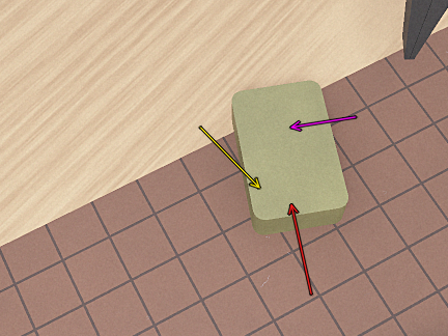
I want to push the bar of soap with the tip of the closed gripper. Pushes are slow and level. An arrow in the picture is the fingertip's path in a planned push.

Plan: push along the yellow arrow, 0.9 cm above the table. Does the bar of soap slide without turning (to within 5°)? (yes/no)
no
